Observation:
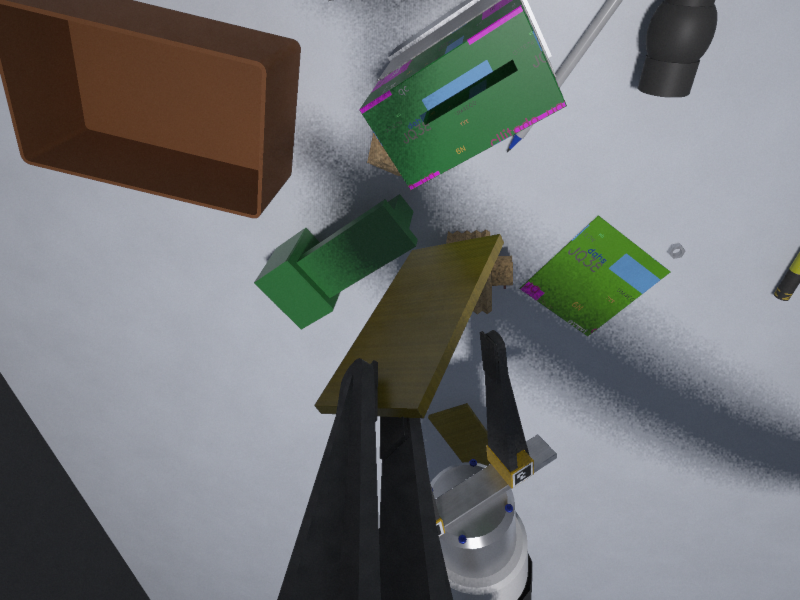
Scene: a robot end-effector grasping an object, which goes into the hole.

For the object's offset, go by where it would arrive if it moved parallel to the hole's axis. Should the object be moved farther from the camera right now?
No
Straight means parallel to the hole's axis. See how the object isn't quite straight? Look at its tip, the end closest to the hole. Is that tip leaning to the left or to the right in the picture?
Right
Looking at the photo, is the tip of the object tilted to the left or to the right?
To the right.
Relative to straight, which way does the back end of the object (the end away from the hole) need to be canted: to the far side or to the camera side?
Camera side
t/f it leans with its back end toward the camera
false
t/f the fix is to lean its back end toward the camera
true
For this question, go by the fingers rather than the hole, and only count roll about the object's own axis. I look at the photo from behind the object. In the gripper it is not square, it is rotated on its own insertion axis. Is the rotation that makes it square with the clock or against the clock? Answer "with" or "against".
against
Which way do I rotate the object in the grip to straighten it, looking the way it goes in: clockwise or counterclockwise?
counterclockwise
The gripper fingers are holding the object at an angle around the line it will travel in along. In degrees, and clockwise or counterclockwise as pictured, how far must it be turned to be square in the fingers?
22.3 degrees, counterclockwise
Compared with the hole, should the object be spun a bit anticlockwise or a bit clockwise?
anticlockwise
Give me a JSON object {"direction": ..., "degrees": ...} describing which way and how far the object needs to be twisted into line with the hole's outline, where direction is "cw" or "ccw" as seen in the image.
{"direction": "ccw", "degrees": 5.7}
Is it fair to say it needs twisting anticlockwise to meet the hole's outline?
Yes
